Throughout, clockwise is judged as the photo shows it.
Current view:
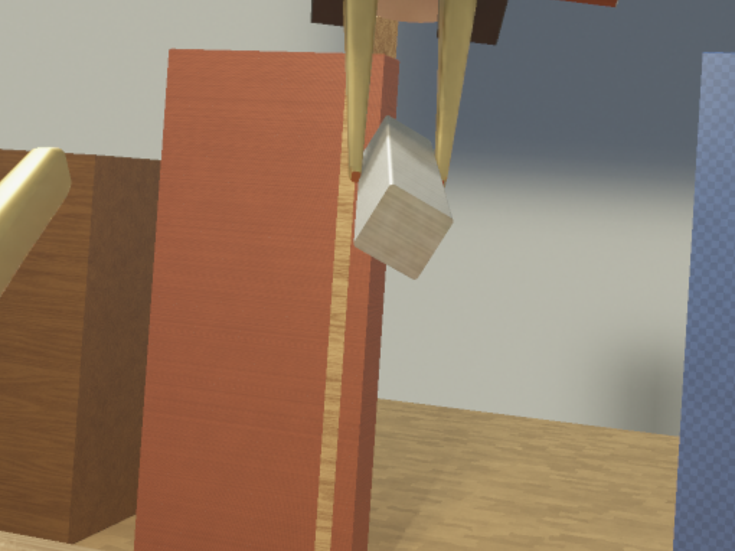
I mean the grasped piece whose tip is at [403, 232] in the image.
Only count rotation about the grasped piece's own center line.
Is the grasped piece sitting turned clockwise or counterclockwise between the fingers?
Clockwise

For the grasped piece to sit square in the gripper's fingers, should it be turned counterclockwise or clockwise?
Counterclockwise
